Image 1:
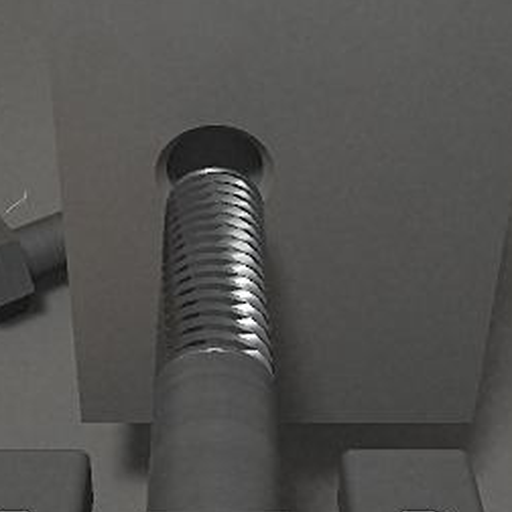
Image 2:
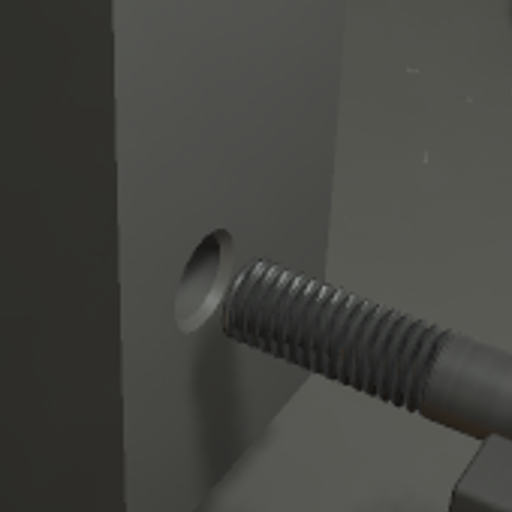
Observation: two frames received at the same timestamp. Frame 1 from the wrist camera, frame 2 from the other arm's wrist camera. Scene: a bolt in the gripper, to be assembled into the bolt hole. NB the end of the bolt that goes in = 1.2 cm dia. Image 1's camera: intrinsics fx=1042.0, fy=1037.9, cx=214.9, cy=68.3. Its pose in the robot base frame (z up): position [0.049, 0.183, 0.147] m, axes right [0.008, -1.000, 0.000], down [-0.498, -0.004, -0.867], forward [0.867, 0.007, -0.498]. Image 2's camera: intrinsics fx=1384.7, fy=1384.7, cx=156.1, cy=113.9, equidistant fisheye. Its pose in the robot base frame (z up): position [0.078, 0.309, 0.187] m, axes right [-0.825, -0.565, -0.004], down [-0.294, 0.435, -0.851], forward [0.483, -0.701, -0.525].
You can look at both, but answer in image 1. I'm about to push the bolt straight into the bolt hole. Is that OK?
Yes. It's lined up and straight, so slide it straight in.
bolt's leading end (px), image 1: [214, 204]
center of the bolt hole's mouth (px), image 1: [215, 175]
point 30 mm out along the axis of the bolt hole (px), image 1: [214, 350]
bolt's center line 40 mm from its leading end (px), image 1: [215, 486]
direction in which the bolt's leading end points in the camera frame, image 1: [0.00, -0.50, 0.87]
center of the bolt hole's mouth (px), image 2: [205, 280]
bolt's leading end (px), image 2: [243, 296]
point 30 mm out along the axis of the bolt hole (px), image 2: [404, 360]
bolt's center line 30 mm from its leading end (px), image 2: [447, 377]
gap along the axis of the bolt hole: 6.1 mm
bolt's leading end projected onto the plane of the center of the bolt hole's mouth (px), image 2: [204, 281]
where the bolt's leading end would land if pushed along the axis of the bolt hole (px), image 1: [214, 175]
